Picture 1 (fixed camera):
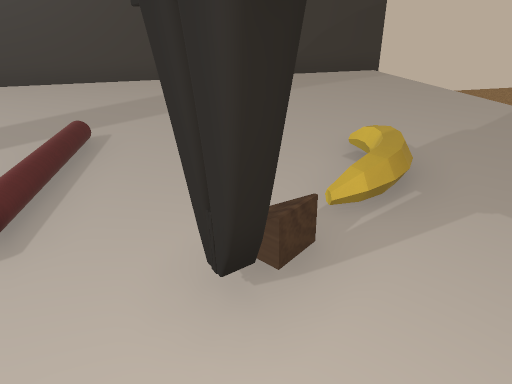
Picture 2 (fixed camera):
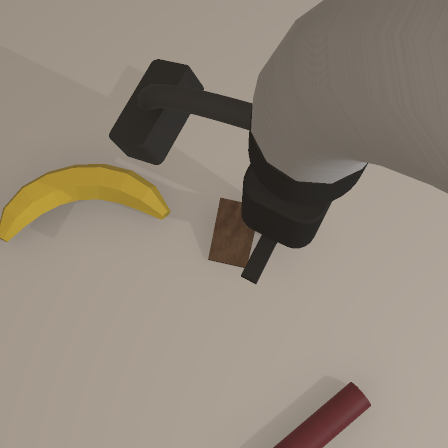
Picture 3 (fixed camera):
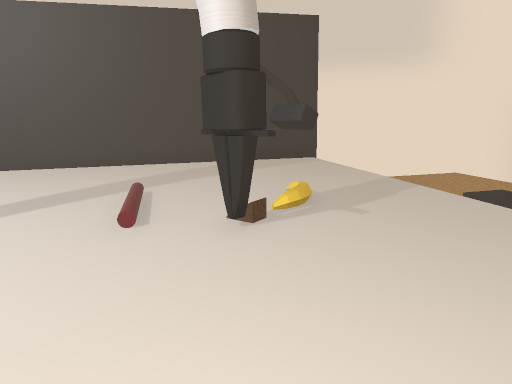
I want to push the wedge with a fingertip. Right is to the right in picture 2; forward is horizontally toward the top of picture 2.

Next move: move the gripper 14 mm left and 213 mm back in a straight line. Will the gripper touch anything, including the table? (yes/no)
yes
